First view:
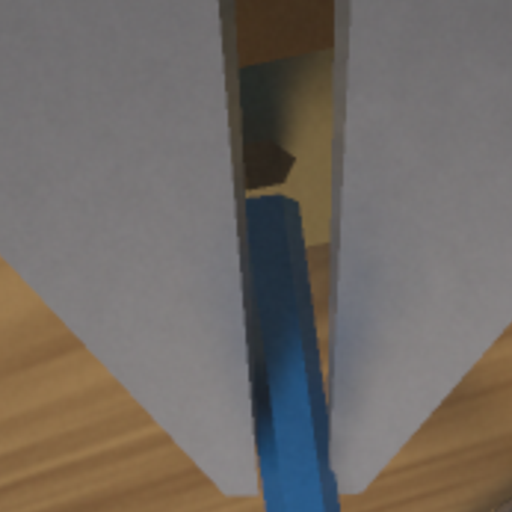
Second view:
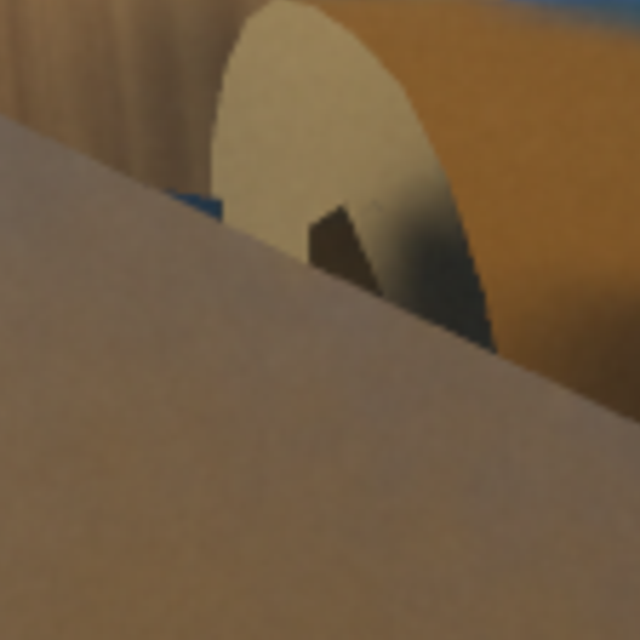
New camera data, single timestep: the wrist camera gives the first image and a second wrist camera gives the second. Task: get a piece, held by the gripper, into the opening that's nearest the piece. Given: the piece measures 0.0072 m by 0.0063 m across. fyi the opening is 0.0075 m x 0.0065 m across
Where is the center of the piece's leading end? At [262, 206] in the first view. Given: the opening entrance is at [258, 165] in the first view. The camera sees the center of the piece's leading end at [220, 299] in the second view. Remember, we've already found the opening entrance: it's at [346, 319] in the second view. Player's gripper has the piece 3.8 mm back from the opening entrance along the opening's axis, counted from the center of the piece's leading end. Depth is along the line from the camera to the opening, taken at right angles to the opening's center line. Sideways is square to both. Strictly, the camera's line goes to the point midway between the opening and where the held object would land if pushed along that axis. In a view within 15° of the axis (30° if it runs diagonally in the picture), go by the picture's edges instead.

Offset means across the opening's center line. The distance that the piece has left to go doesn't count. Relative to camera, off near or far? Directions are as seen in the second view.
Far
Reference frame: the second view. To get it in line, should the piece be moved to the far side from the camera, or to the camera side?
To the camera side, 1.0 mm.
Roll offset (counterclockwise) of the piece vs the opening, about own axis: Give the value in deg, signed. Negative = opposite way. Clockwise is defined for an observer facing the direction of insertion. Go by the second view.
-11
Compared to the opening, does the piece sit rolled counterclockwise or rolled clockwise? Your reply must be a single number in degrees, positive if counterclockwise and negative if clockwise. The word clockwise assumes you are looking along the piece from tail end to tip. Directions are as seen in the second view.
-11
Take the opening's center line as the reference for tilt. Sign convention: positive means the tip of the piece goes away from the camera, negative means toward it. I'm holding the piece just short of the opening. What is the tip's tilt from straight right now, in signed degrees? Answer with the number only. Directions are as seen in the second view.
-19
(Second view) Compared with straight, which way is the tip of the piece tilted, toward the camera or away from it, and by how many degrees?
Toward the camera, 19°
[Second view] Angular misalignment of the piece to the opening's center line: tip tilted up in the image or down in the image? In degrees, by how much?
8° down
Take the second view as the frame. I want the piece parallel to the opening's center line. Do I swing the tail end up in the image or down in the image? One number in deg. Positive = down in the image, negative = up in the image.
8
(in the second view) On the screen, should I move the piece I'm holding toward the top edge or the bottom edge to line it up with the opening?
bottom
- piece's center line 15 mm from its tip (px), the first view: [283, 361]
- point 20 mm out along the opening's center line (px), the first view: [274, 345]
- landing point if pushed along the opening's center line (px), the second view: [333, 299]
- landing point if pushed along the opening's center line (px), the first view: [259, 174]
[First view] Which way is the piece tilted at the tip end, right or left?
Left
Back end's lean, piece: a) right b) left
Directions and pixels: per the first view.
a
